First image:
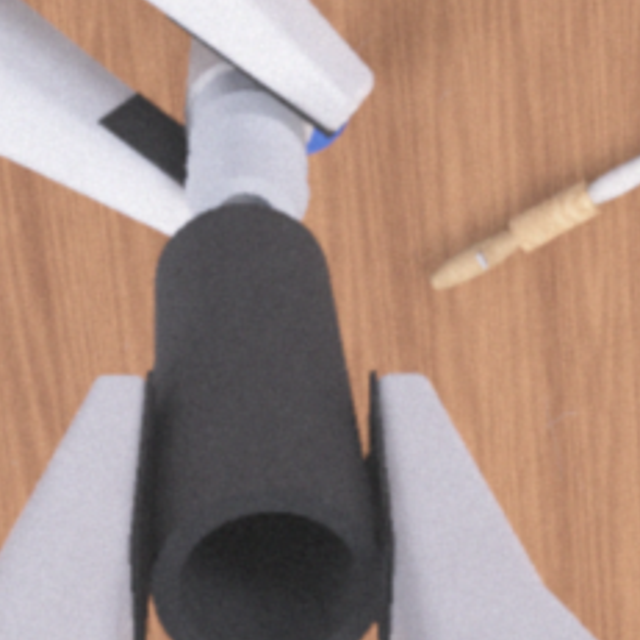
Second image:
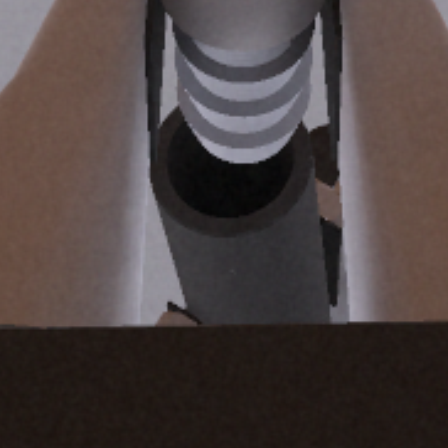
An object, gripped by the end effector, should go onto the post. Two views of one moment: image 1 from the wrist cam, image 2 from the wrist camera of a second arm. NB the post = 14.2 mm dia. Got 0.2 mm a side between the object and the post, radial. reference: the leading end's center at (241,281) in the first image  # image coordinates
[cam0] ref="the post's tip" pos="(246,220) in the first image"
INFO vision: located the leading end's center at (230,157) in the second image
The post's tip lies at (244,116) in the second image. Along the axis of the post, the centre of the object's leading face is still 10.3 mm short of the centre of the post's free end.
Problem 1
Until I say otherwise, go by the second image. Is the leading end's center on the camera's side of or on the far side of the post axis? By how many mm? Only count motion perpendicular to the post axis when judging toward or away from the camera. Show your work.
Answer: The second image: leading end at (230,157), post at (244,116)
The first image: leading end at (241,281), post at (246,220)
Let g be the gap along the axis, d the offset away from the second image's camera, and s the offset to the right in the second image
s ≈ -1.6 mm
In the second image it looks 4.5 mm out along the axis: 0.49 g - 0.87 d - 0.01 s = 4.5
In the first image it looks 6.5 mm out along the axis: 0.49 g + 0.45 d - 0.75 s = 6.5
Solving: g = 10.2 mm, d = 0.6 mm
Final answer: far side, 0.6 mm
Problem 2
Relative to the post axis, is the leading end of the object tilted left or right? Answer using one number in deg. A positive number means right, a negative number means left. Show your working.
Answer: Leading end at (230,157)
30 mm back along its center line: (251,265)
If it were straight, that would be at (232,270)
The difference has a component of 19.3 px right
At about 7.77 px/mm, that's 19.3 / 7.77 = 2.5 mm
Its back end leans asin(2.5 / 30) = 5° that way, so its leading end points left
Final answer: -5
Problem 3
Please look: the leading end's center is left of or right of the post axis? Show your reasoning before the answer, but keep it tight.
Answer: Leading end at (230,157), post at (244,116)
Gap along the axis ≈ 10.3 mm
Pushed straight on, it lands at (229,111)
Its miss has a component of 14.6 px left
Scale that way ≈ 9.2 px/mm
Offset = 14.6 / 9.2 = 1.6 mm
Final answer: left
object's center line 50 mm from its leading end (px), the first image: (267,568)
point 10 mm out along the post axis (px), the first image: (244,266)
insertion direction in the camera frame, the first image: [0.00, -0.50, 0.86]
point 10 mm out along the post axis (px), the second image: (244,161)
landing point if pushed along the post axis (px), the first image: (243,233)
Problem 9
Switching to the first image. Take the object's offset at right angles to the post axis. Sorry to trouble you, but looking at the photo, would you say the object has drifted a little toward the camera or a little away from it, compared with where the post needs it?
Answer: away
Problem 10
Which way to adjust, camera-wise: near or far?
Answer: Near.
